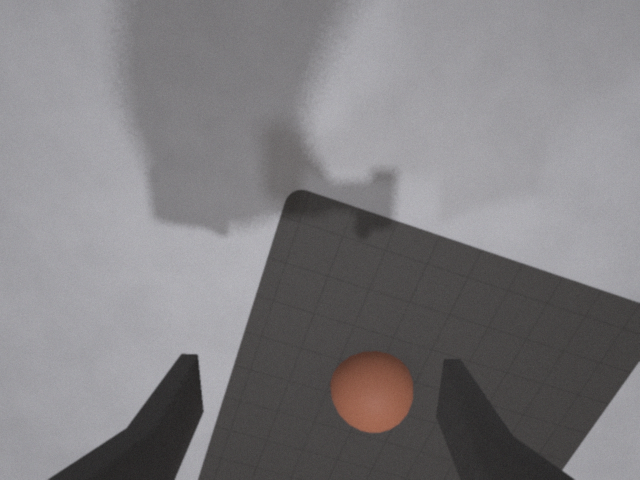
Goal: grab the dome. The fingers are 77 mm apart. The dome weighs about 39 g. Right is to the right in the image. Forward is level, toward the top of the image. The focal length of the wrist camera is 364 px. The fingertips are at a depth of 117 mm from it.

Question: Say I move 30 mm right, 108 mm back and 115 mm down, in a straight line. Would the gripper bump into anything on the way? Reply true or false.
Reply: false

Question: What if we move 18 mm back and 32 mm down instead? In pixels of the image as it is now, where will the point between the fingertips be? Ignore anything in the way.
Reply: [320, 370]

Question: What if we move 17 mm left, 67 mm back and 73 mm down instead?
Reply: [291, 396]

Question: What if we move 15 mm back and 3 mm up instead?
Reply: [319, 430]

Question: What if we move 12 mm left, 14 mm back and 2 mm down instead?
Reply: [285, 418]
